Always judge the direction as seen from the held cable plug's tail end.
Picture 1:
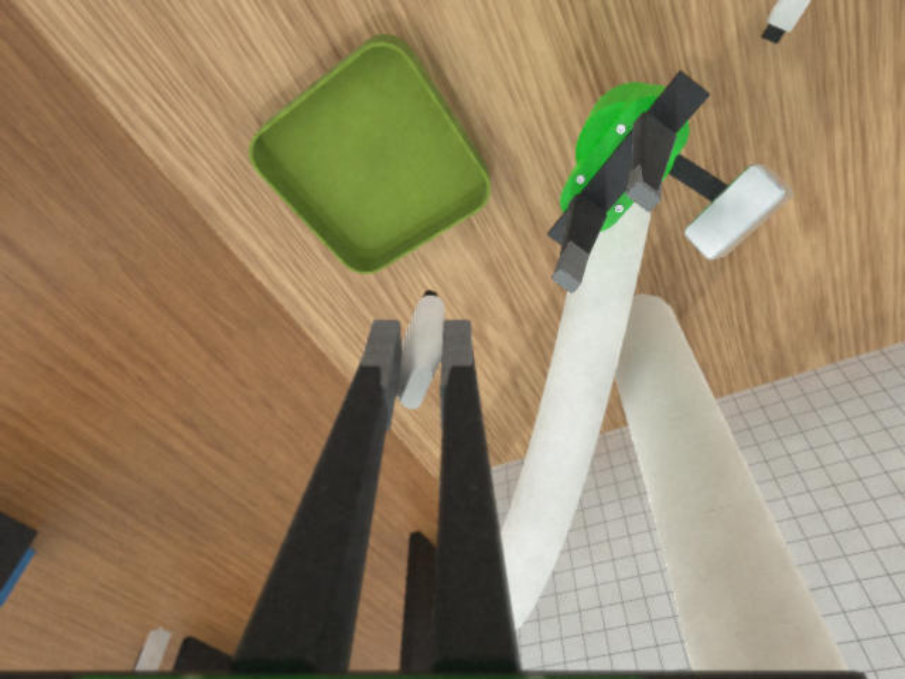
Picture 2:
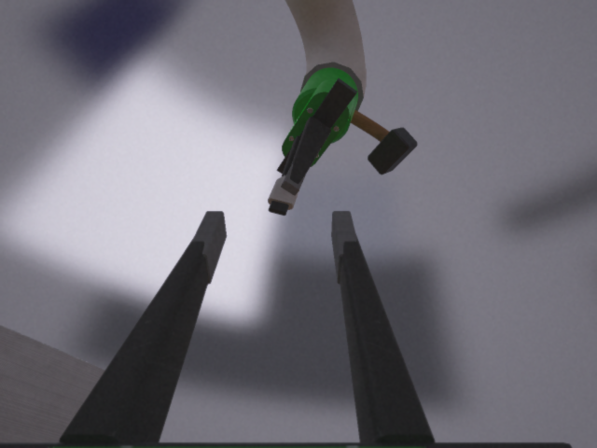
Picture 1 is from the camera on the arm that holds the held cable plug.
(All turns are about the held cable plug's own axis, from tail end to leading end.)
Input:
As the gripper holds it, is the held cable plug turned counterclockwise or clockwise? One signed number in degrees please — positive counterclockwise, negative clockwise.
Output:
-22
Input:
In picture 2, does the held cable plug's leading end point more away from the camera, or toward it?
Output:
toward
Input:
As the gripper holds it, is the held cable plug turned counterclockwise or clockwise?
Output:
clockwise
